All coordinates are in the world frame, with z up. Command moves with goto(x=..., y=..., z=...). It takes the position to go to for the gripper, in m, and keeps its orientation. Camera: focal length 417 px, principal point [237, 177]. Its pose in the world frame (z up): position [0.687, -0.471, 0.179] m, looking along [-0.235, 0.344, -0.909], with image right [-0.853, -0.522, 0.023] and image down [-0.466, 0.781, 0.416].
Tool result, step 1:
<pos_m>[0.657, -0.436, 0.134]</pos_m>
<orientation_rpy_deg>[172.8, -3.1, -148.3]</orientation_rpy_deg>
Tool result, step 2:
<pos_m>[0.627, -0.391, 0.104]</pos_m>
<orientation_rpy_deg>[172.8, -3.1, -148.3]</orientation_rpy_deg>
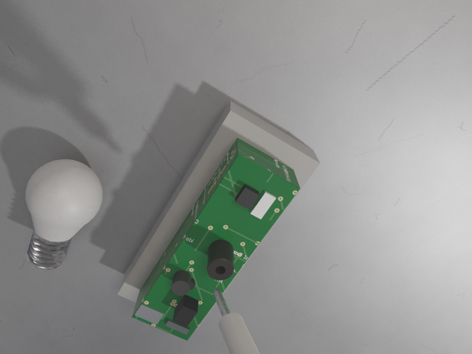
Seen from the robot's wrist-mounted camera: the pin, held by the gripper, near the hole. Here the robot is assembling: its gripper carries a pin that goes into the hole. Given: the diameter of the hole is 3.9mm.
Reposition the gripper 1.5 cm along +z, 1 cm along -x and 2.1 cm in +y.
goto(x=0.617, y=-0.370, z=0.119)

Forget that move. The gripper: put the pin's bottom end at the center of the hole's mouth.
goto(x=0.626, y=-0.393, z=0.095)

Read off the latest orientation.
[172.8, -3.1, -148.3]

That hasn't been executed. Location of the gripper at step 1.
[0.657, -0.436, 0.134]
